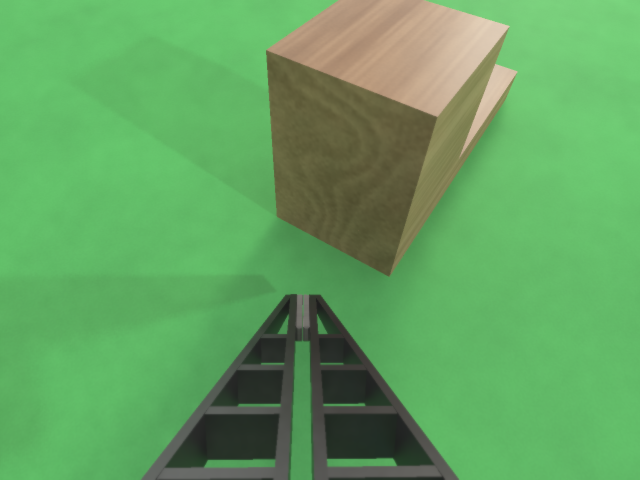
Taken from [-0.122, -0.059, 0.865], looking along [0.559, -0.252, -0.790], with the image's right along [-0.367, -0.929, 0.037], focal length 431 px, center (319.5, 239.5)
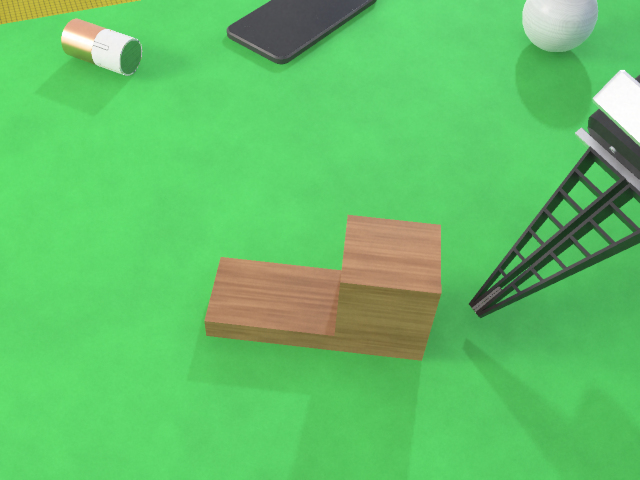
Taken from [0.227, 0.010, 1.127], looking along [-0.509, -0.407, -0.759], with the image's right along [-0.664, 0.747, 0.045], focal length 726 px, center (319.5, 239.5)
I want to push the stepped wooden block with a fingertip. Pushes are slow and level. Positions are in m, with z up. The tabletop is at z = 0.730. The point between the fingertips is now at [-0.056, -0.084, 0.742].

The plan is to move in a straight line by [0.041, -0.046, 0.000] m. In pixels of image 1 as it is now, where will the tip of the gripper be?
[373, 183]

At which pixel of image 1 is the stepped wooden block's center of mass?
[395, 125]

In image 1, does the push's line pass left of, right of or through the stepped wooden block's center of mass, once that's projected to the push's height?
Through it

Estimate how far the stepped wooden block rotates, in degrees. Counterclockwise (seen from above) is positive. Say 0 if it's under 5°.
0
